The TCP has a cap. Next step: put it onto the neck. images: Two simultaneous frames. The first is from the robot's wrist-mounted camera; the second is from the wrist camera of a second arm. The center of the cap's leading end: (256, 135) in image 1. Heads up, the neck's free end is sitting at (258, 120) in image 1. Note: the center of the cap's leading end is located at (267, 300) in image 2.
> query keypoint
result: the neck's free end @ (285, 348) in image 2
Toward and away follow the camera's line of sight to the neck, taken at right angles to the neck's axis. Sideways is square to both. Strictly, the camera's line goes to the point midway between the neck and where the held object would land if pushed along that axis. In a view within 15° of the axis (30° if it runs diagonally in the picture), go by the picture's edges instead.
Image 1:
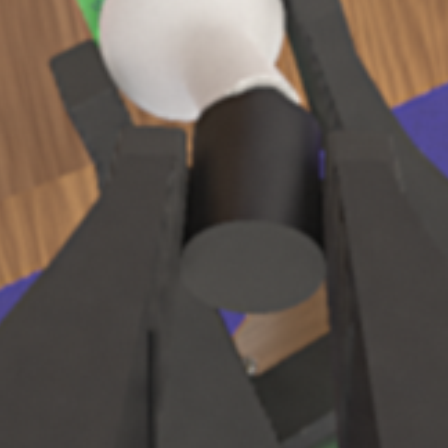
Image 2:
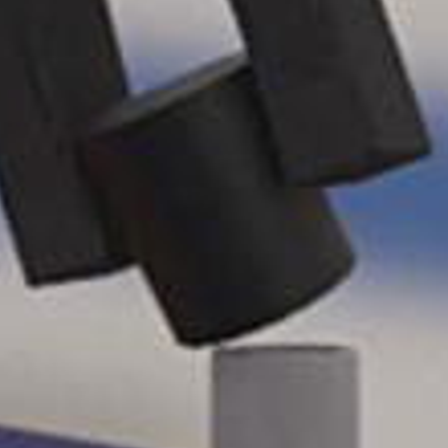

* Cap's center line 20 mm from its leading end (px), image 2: (168, 94)
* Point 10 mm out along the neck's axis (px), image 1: (281, 154)
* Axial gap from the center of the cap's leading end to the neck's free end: 4 mm

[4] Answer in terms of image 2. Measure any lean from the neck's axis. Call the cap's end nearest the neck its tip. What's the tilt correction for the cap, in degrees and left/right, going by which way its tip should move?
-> 24.8° left

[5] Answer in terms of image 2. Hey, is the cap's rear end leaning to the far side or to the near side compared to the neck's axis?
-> Near side
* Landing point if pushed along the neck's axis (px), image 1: (247, 122)
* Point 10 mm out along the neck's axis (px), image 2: (285, 233)
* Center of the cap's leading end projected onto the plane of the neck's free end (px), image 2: (267, 348)

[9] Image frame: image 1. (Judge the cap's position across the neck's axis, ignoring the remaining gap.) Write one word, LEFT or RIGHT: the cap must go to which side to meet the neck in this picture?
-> RIGHT

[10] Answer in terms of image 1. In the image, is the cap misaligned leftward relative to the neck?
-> Yes

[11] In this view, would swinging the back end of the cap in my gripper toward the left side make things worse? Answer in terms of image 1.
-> Yes
